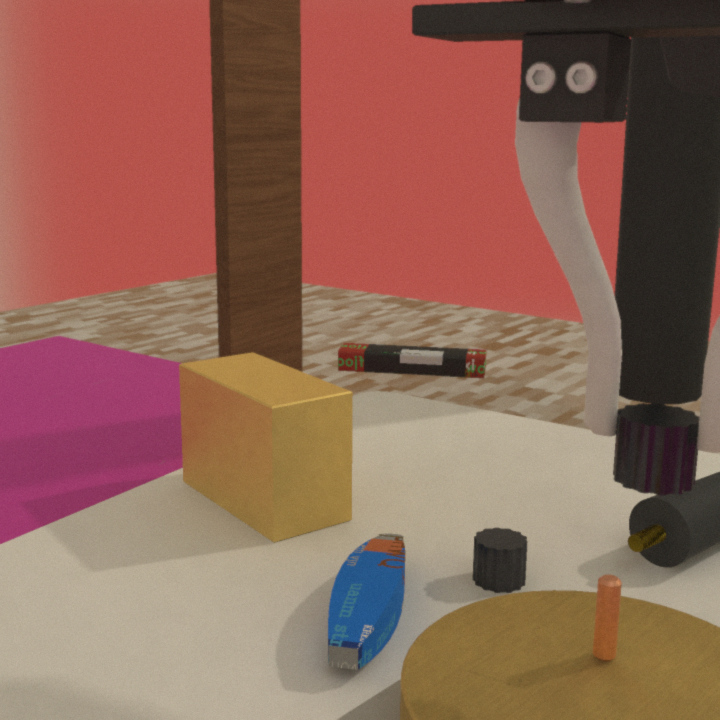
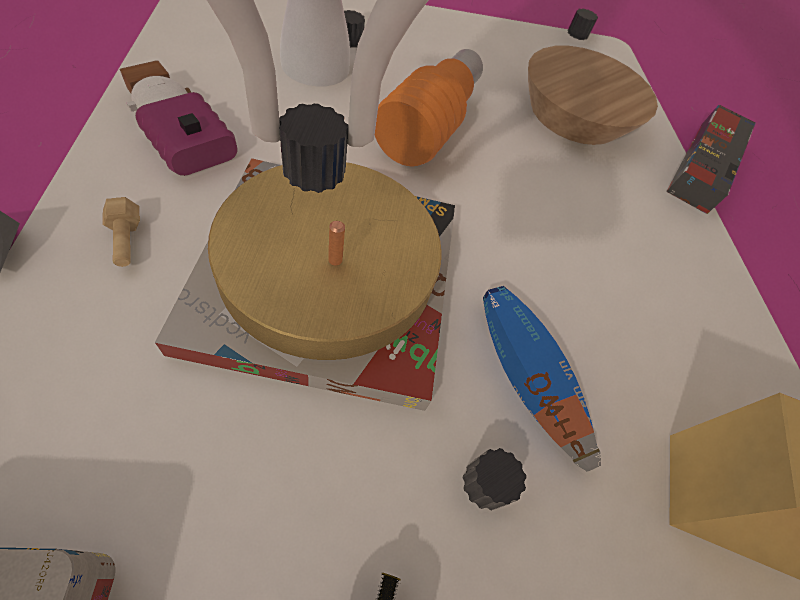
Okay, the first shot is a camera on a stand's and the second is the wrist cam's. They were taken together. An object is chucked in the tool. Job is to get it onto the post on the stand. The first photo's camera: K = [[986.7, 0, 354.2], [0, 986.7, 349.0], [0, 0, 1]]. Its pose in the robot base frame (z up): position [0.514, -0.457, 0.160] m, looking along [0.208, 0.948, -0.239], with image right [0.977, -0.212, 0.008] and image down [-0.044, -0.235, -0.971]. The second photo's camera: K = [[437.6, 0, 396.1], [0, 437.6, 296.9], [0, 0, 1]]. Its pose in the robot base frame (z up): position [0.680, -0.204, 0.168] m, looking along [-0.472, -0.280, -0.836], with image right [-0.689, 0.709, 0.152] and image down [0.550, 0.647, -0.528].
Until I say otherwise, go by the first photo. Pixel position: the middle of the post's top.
x=610, y=578

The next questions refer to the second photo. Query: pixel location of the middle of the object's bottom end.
x=314, y=170

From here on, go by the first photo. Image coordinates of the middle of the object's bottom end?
x=653, y=480

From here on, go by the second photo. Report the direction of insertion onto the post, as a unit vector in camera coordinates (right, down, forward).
[-0.15, 0.53, 0.84]

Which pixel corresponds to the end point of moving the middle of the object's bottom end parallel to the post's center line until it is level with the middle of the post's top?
x=314, y=228

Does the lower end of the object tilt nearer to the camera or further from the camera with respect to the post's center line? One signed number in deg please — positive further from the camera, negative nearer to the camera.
0

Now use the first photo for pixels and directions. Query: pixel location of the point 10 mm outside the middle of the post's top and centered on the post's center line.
x=613, y=536

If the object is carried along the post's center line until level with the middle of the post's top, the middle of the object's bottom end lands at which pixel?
x=644, y=582

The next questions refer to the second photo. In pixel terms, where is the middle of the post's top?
x=337, y=225

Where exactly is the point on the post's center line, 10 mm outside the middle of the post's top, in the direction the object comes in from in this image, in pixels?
x=338, y=203

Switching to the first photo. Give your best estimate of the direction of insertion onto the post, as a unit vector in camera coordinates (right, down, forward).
[-0.01, 0.97, 0.24]

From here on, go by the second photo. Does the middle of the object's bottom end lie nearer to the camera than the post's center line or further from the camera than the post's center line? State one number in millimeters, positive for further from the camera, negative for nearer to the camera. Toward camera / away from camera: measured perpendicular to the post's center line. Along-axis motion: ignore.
-1.8

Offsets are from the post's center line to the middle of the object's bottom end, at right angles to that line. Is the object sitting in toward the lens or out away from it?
in

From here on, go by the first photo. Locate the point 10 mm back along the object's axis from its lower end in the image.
x=657, y=436

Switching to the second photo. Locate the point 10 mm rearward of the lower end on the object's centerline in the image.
x=314, y=140

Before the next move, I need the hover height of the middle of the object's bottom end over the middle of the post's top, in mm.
24.0

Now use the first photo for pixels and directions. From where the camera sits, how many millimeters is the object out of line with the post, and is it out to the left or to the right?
7.4 mm, to the right
